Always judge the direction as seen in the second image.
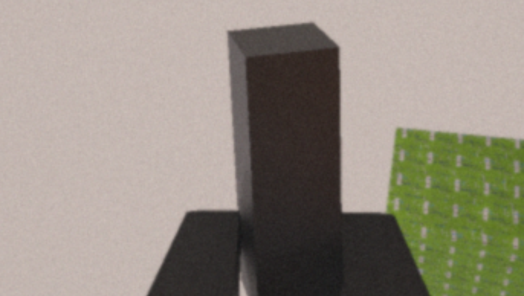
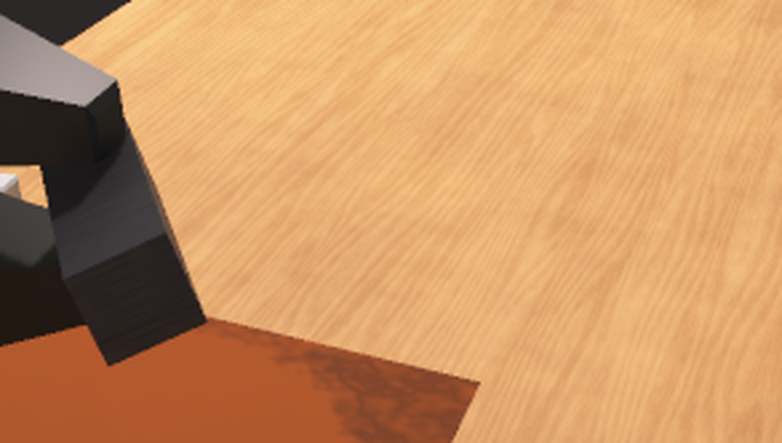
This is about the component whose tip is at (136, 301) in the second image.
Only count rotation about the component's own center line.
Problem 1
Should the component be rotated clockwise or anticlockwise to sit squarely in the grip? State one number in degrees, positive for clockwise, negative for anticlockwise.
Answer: 15
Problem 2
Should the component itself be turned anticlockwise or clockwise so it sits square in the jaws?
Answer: Clockwise
